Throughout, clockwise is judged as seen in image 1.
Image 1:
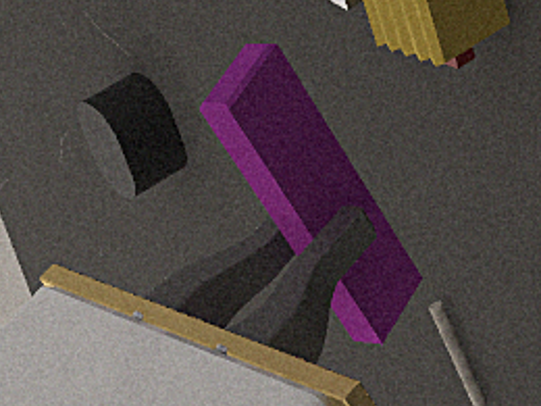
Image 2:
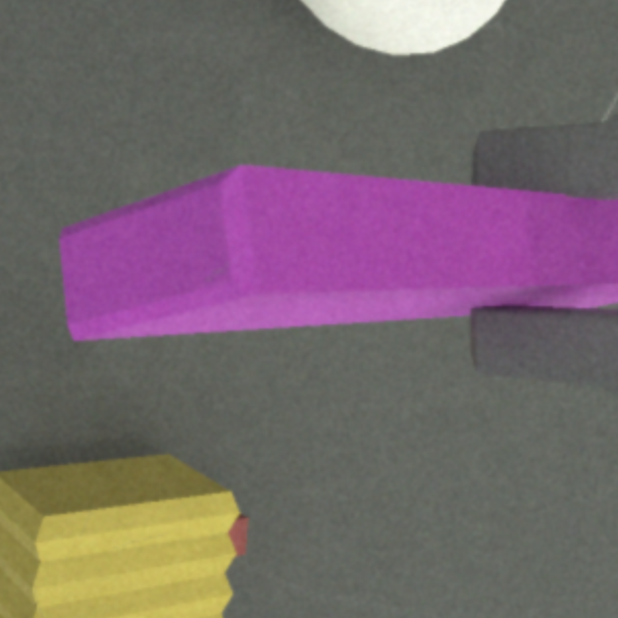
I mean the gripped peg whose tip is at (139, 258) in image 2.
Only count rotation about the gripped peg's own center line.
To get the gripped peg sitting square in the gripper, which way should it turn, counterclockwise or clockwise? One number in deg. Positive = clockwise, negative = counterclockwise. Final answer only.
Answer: 11
